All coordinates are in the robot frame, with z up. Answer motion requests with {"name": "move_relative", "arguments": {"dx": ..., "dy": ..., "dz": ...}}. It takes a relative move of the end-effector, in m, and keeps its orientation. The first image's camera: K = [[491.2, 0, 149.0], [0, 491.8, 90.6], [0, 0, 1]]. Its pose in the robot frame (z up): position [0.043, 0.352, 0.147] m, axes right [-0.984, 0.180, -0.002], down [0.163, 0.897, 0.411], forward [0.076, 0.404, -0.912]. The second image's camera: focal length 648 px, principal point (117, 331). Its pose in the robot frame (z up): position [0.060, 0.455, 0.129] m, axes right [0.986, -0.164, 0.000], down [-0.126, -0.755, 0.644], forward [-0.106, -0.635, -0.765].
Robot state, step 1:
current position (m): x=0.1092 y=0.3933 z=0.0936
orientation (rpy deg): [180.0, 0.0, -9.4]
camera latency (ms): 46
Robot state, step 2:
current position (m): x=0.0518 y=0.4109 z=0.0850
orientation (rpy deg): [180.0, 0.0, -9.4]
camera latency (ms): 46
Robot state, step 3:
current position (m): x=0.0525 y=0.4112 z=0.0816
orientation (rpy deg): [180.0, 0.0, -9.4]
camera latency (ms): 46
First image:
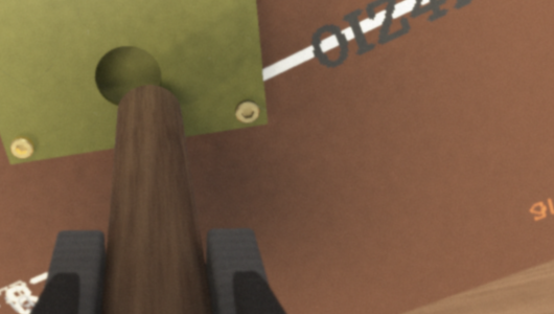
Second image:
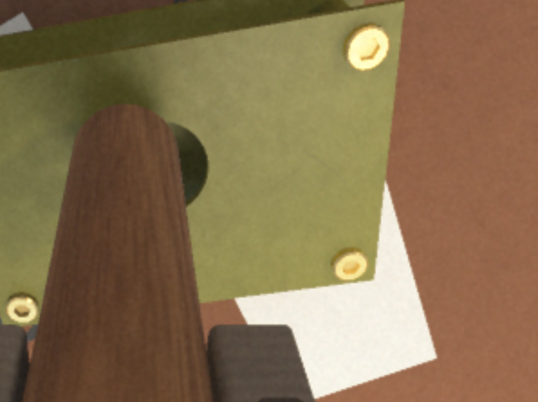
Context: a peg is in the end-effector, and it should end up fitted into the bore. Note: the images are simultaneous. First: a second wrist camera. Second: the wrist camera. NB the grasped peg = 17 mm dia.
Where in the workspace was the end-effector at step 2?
x=0.0518 y=0.4109 z=0.0850
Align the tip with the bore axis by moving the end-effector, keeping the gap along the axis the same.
{"name": "move_relative", "arguments": {"dx": 0.0045, "dy": -0.0075, "dz": 0.0000}}
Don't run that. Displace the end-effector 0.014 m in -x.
{"name": "move_relative", "arguments": {"dx": -0.0140, "dy": 0.0000, "dz": 0.0000}}
